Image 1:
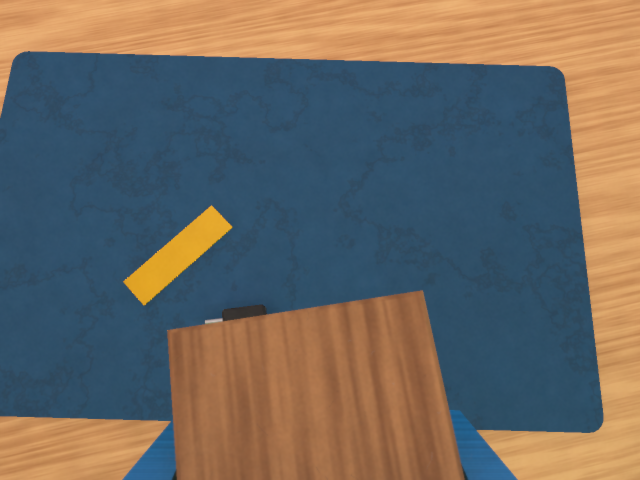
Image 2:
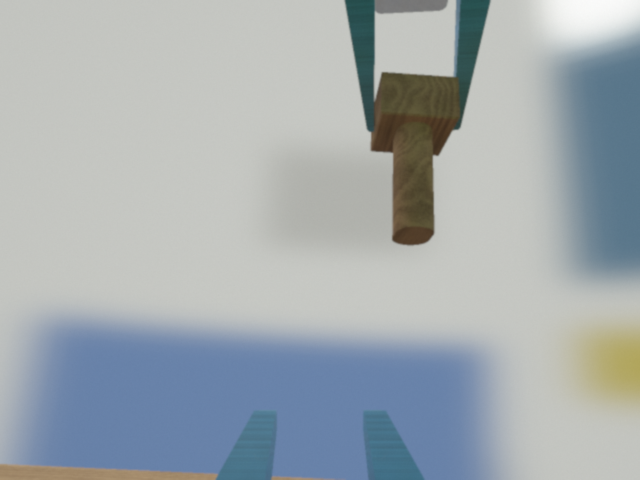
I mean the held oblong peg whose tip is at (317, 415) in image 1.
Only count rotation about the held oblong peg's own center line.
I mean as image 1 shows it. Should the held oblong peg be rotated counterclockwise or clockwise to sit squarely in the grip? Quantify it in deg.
9 deg clockwise
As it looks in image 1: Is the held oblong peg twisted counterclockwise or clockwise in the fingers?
Counterclockwise
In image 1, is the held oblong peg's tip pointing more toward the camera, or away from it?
Away
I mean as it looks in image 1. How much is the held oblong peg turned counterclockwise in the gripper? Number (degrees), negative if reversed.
9
